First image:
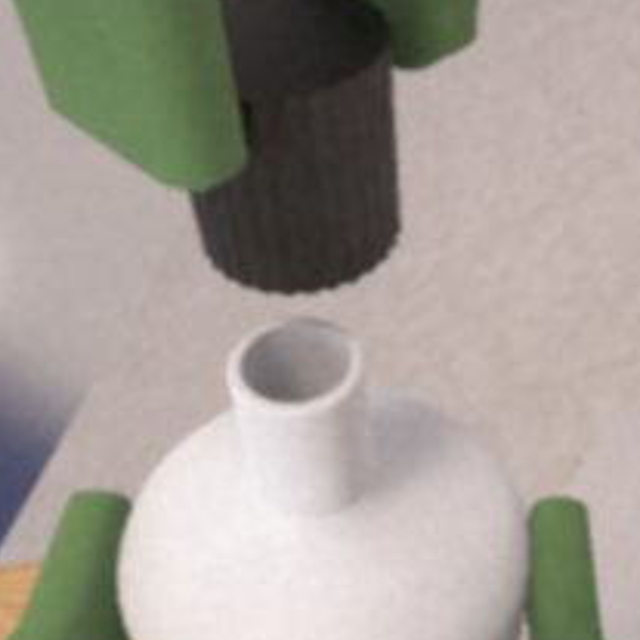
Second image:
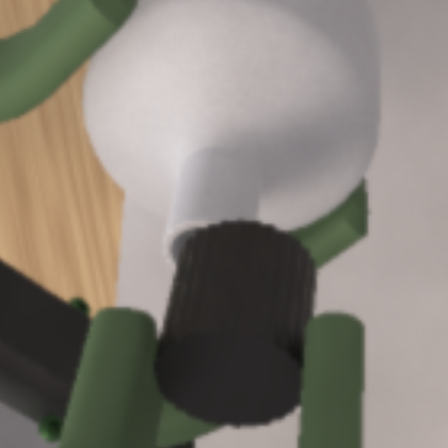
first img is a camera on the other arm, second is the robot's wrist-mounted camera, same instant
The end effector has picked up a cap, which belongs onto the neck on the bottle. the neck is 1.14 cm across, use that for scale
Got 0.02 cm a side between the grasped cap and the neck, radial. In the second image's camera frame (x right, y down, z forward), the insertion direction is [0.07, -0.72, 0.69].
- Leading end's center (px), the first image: (302, 228)
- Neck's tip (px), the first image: (295, 362)
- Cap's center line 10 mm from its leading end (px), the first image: (285, 120)
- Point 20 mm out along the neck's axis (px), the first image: (259, 153)
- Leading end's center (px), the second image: (247, 271)
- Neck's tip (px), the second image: (207, 254)
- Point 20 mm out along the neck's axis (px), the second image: (184, 378)
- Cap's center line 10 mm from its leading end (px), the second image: (237, 335)
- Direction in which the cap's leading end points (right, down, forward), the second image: [0.08, -0.72, 0.69]
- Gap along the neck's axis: 7.6 mm
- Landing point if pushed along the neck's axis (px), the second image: (253, 226)
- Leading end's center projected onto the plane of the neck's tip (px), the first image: (312, 298)

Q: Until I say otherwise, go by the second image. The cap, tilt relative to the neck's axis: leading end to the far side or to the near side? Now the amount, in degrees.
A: 0°

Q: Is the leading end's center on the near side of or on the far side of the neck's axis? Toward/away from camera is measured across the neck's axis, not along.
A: Near side

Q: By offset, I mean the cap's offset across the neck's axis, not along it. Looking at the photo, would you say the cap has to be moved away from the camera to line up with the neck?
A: Yes
